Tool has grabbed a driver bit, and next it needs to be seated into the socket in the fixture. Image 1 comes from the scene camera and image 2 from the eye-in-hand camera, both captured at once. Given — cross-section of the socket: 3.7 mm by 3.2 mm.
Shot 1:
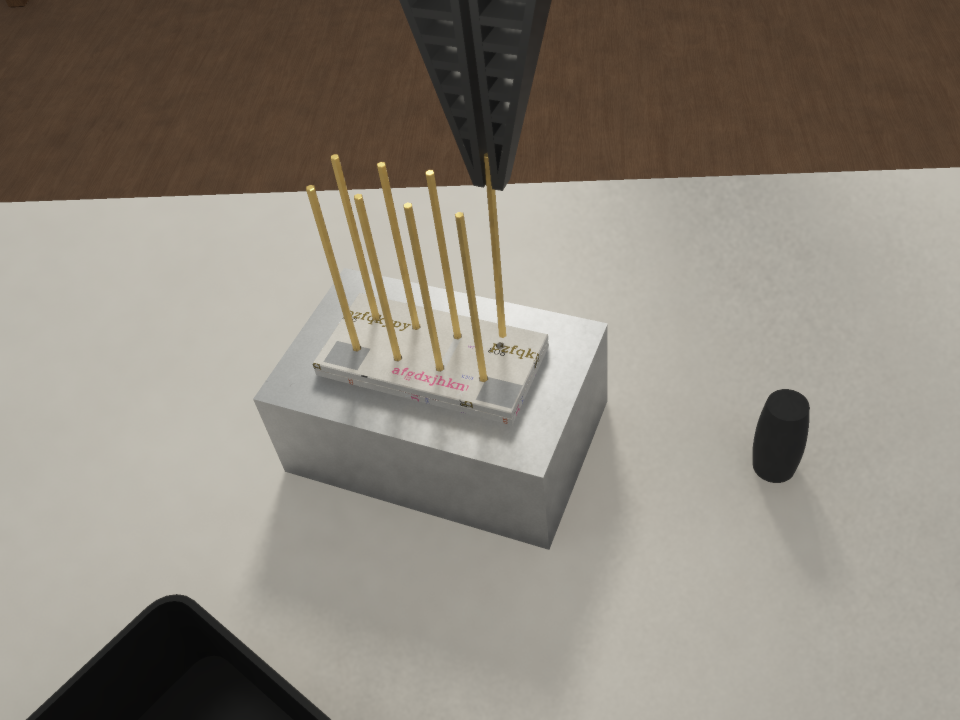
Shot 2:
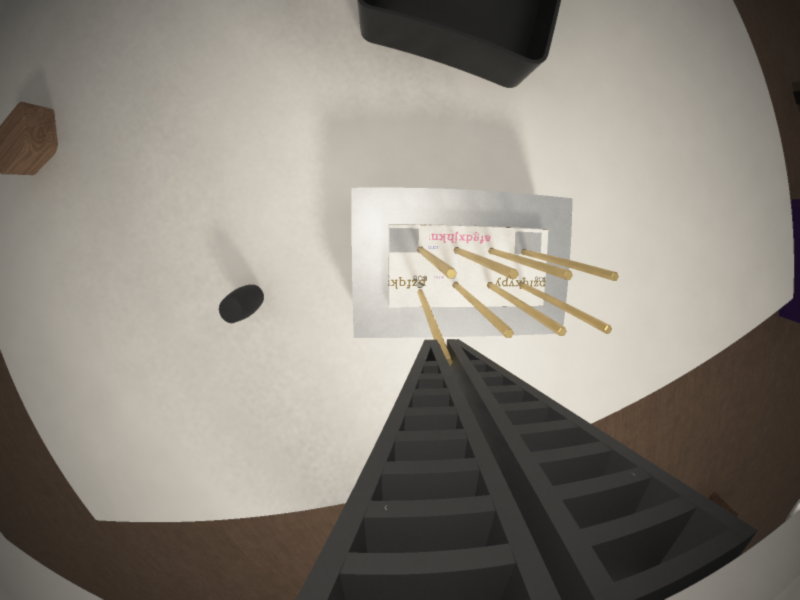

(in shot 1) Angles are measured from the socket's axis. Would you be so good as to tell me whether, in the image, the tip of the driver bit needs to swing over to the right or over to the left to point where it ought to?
It needs to swing 2° over to the right.

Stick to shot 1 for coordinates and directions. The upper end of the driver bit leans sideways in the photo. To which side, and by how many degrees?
Right, 2°

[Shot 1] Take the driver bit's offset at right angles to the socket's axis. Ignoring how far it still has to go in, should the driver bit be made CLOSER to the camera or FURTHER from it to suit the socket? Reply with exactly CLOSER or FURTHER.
CLOSER

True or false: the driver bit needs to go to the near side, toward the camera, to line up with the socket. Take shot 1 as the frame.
True

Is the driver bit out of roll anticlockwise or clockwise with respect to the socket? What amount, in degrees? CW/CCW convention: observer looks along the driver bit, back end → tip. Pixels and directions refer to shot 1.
Can't tell exactly from this view: somewhere between 21 degrees clockwise and 16 degrees anticlockwise. I'd look again from closer, or from another side.

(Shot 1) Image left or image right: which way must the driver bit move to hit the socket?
Image left

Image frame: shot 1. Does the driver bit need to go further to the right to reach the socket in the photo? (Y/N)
N

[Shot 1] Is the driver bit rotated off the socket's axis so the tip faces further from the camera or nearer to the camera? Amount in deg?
Nearer, 1 degree
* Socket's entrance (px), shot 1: (500, 345)
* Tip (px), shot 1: (502, 335)
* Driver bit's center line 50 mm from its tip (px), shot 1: (494, 235)
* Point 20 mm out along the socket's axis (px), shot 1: (495, 309)
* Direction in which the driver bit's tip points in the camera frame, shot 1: [0.07, 0.68, 0.73]
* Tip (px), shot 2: (420, 291)
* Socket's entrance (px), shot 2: (420, 285)
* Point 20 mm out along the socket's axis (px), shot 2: (424, 293)
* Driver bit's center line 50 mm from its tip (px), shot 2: (432, 323)
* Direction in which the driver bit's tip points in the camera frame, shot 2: [-0.03, -0.25, 0.97]
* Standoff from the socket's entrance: 0.0029 m
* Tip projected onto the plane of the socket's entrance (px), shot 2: (419, 290)
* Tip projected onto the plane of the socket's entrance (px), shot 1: (503, 340)
